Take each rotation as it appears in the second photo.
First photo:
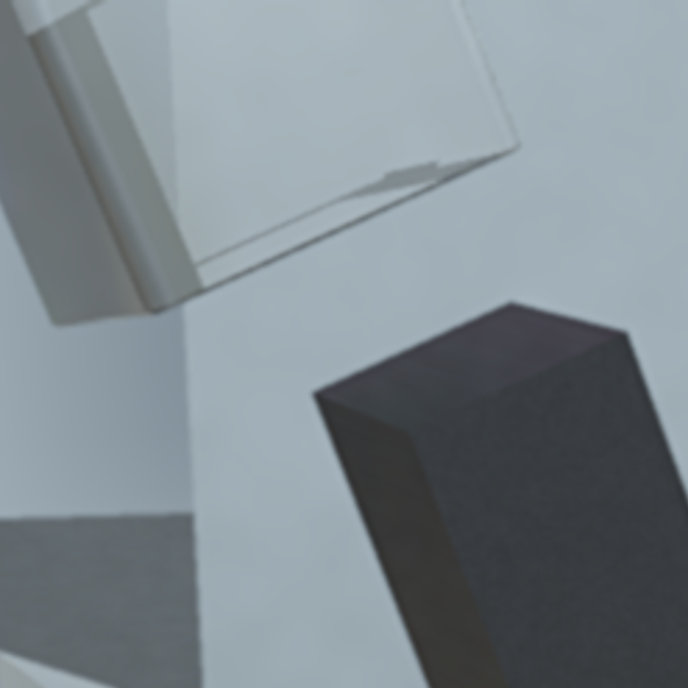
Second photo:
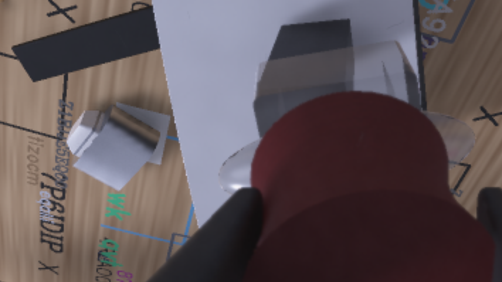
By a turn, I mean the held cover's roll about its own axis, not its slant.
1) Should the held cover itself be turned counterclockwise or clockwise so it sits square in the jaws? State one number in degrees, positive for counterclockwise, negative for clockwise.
-8.0
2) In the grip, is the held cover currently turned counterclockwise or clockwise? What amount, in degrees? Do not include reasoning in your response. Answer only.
counterclockwise, 8.0°
